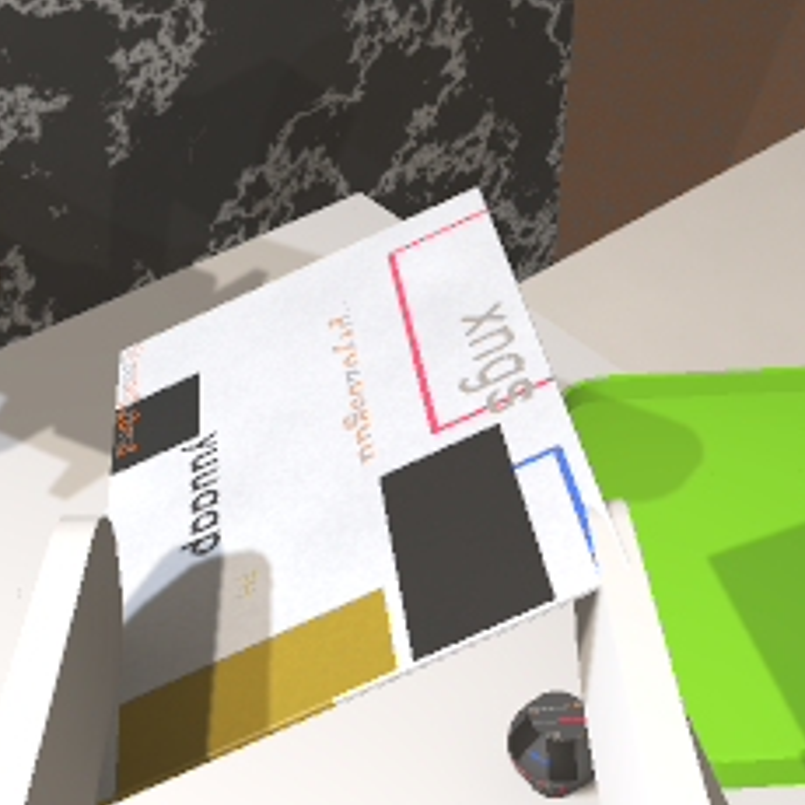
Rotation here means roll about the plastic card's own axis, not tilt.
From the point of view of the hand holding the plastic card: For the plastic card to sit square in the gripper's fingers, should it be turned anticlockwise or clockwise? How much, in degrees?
Clockwise, 23 deg
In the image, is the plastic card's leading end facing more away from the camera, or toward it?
Away
